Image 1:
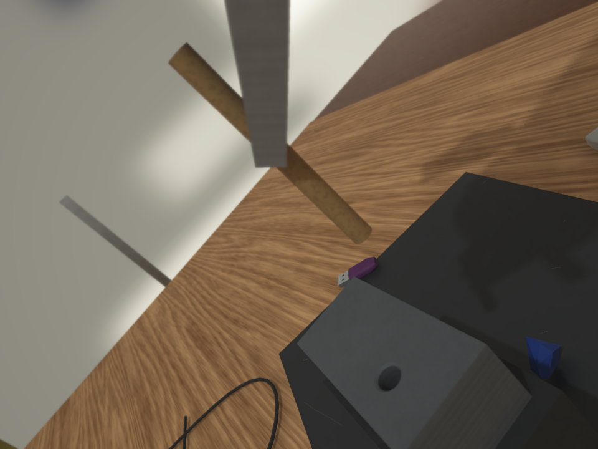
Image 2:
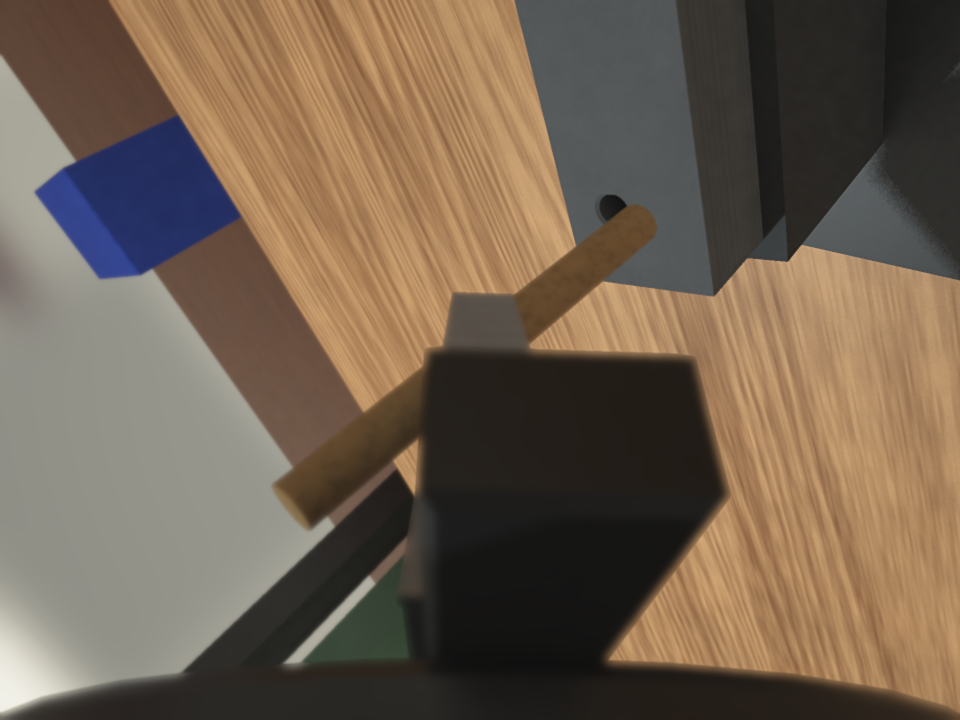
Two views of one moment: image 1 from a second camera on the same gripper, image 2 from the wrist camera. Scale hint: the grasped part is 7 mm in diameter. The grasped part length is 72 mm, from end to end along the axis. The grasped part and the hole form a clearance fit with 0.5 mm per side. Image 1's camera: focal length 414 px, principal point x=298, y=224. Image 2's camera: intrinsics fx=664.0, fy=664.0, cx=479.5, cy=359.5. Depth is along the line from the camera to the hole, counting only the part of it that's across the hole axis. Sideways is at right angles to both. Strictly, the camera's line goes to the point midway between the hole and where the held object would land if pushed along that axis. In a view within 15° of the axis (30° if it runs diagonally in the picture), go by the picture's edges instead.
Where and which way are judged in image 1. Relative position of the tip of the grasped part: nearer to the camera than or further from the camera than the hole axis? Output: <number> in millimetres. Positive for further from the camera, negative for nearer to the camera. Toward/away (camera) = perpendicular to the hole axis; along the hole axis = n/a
+18.4
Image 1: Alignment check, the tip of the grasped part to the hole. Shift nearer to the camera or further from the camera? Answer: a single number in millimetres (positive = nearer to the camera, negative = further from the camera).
+18.4
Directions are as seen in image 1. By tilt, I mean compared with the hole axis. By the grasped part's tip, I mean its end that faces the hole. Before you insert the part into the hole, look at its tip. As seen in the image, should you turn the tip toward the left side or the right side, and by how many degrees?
The left side, 3 degrees
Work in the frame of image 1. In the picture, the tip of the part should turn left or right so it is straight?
left
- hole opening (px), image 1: x=388, y=376
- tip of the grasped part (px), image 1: x=362, y=235
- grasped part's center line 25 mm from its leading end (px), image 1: x=307, y=180
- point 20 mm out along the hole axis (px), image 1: x=345, y=337
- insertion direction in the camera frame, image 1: [0.66, 0.67, 0.35]
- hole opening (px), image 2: x=612, y=211
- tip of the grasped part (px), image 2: x=638, y=223
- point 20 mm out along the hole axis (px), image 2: x=562, y=255
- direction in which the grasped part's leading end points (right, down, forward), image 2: [0.68, -0.56, 0.48]
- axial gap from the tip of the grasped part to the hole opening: 29.1 mm
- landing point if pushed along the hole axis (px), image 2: x=717, y=150
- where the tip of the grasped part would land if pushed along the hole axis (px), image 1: x=415, y=292
